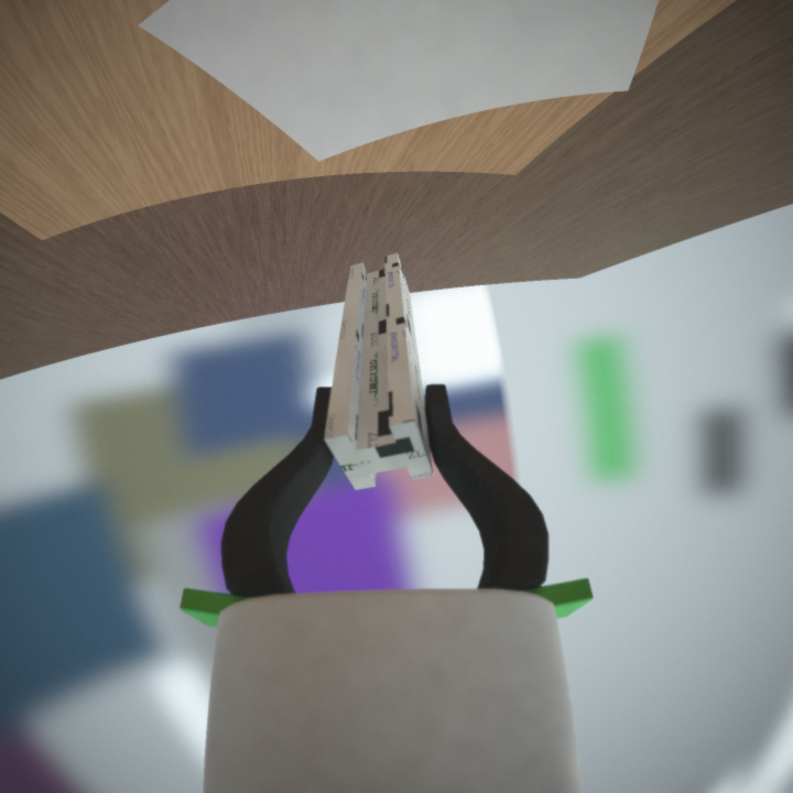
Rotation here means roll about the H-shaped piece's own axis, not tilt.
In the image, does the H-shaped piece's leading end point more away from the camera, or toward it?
Away
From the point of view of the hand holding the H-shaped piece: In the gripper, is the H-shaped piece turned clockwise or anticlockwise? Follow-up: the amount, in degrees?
16 deg anticlockwise
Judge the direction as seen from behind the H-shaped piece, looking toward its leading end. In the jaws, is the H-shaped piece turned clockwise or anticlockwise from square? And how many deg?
16 deg anticlockwise
